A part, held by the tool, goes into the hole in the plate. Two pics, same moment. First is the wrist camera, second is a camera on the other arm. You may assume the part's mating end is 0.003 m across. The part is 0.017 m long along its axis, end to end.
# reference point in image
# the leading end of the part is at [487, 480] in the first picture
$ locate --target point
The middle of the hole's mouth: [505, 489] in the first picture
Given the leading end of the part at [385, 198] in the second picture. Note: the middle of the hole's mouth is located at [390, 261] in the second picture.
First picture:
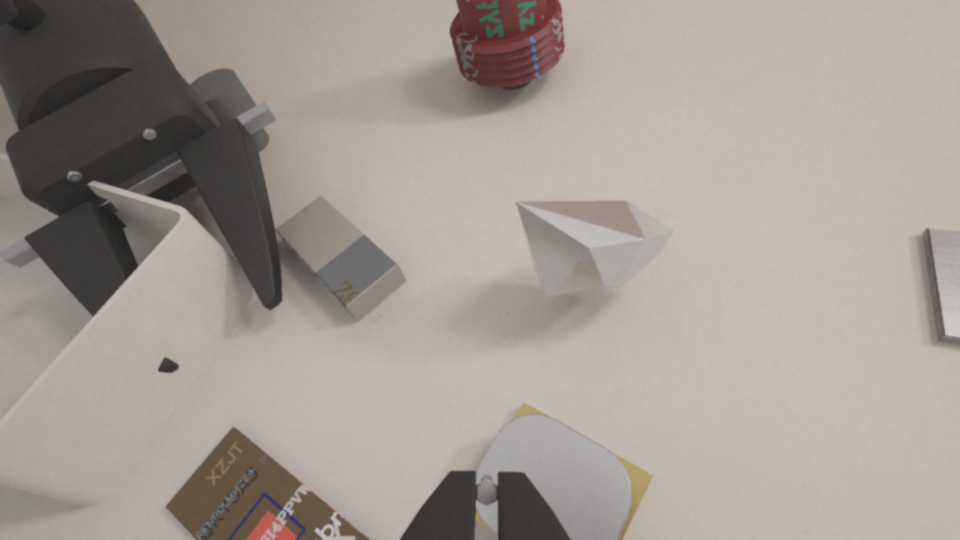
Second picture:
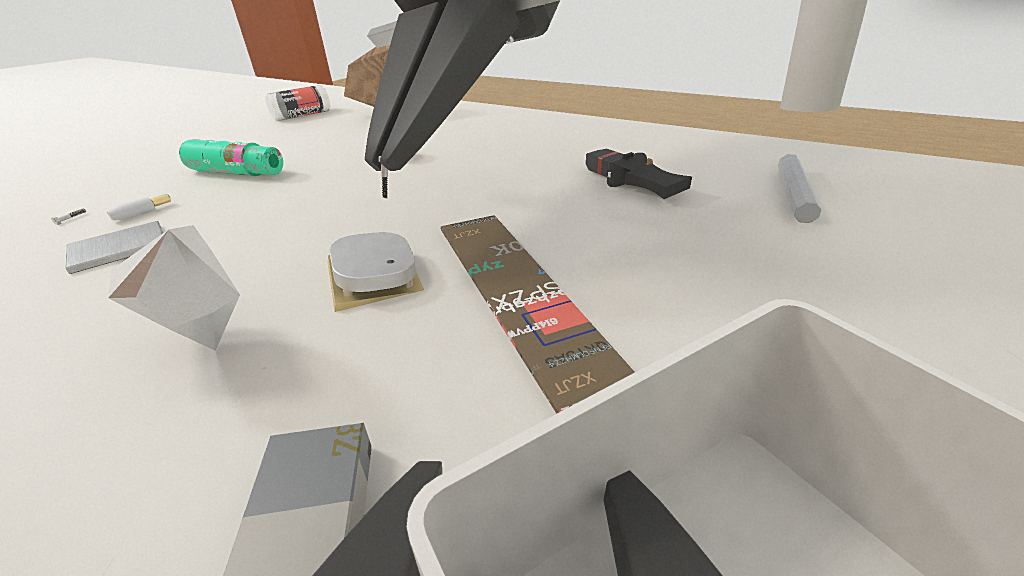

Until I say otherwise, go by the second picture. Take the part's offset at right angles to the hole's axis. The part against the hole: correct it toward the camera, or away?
toward the camera
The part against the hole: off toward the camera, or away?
away
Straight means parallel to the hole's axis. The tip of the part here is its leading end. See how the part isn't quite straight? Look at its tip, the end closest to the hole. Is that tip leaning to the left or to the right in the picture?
Left
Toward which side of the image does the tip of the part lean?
Left
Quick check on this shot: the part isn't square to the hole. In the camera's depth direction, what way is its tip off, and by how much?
Toward the camera, 21°
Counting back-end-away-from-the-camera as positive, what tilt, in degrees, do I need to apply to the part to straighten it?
-21 degrees
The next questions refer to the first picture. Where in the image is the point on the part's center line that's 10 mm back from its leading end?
[486, 487]
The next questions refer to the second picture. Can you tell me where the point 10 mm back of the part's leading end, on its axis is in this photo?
[384, 174]
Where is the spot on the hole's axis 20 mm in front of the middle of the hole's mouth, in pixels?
[387, 222]
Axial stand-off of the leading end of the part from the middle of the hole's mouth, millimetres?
30 mm
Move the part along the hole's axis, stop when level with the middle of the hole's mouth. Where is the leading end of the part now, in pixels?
[390, 258]
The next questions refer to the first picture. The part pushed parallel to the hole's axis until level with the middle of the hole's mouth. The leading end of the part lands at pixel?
[512, 495]
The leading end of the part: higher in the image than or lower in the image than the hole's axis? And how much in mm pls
2 mm lower
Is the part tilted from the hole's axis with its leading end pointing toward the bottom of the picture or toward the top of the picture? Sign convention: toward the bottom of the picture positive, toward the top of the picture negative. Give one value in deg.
-17
